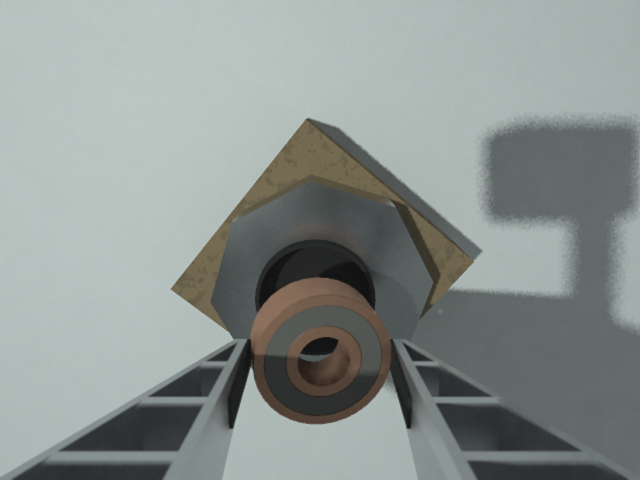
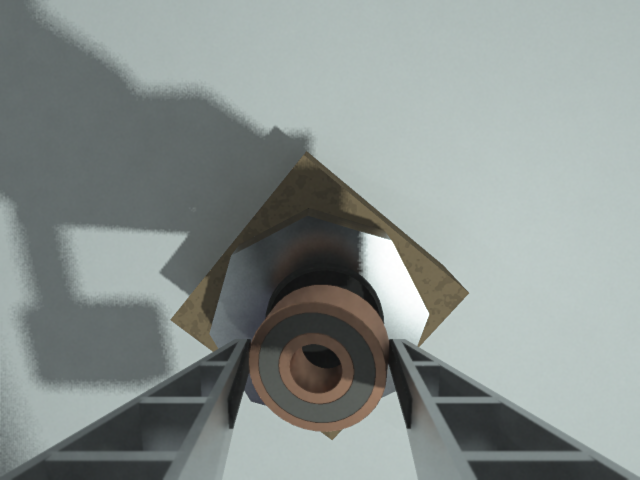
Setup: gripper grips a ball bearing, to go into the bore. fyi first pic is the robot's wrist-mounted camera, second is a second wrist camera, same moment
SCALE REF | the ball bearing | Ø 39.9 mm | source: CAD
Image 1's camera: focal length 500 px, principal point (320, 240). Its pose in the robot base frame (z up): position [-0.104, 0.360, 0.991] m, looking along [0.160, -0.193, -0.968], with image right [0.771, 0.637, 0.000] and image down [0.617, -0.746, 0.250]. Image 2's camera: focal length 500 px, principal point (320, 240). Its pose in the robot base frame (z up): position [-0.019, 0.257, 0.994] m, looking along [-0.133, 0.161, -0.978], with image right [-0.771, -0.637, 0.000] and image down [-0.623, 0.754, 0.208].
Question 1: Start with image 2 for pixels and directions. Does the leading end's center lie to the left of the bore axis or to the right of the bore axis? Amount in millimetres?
0.0 mm

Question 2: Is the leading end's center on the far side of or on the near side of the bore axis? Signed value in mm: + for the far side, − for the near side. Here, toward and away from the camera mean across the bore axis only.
-2.7

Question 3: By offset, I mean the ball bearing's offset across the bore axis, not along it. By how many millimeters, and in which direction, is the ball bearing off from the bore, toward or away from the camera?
2.7 mm toward the camera

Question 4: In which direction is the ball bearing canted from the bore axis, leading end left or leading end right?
Right

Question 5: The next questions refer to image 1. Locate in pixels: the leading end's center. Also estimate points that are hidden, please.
(314, 338)

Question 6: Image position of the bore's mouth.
(315, 301)

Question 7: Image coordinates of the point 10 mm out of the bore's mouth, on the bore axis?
(315, 311)

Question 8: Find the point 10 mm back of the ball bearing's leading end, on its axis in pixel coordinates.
(320, 353)

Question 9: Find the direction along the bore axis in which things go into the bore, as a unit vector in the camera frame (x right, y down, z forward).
[0.00, -0.25, 0.97]

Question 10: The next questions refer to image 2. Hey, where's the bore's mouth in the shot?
(324, 324)

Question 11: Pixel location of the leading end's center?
(325, 346)

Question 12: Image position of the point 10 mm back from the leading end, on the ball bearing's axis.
(319, 360)

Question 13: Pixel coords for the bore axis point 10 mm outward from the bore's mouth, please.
(324, 335)

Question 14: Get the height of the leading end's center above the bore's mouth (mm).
25.0

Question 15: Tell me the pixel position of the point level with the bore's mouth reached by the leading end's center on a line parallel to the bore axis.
(324, 317)

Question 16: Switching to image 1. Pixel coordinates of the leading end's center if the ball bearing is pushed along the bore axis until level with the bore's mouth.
(315, 308)

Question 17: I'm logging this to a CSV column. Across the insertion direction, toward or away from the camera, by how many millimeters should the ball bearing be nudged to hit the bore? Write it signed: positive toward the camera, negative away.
2.7

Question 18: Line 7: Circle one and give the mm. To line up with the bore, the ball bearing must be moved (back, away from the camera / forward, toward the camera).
Forward, toward the camera, 2.7 mm
